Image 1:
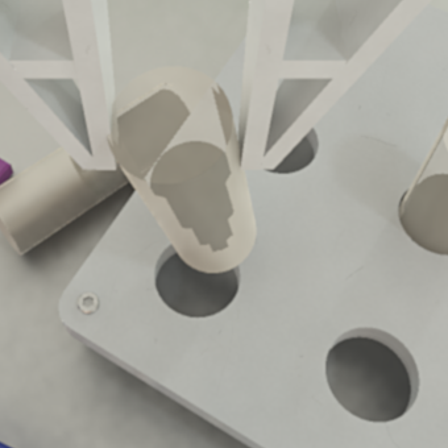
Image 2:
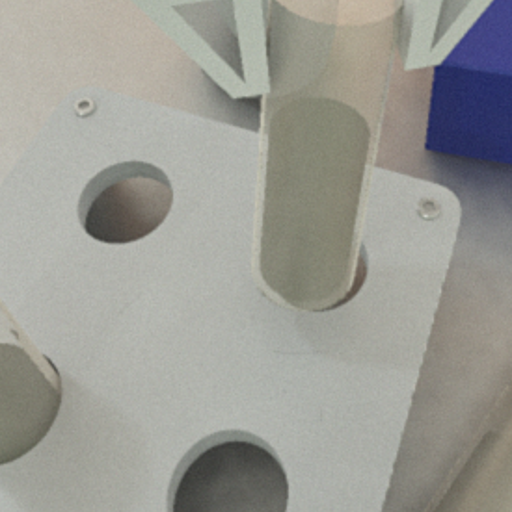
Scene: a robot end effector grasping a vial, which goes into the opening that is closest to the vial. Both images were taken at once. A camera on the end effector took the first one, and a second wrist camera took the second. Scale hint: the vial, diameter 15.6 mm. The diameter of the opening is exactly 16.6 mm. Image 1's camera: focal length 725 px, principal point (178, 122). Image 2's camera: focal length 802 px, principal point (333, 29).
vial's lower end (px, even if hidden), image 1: (214, 232)
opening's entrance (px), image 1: (197, 275)
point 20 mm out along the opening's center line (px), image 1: (199, 229)
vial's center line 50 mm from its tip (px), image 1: (170, 127)
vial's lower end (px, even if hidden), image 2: (302, 271)
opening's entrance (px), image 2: (318, 262)
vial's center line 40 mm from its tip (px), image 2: (327, 64)
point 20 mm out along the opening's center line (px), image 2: (314, 199)
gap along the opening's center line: 8 mm
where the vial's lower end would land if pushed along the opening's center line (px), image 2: (304, 295)
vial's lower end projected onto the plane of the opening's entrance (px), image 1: (212, 251)
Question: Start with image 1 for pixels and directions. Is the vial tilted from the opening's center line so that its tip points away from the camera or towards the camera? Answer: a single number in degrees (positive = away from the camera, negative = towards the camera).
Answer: +11
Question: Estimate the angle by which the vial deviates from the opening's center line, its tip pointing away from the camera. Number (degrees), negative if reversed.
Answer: +11
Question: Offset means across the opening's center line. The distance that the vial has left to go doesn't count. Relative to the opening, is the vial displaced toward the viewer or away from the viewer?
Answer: Away from the viewer
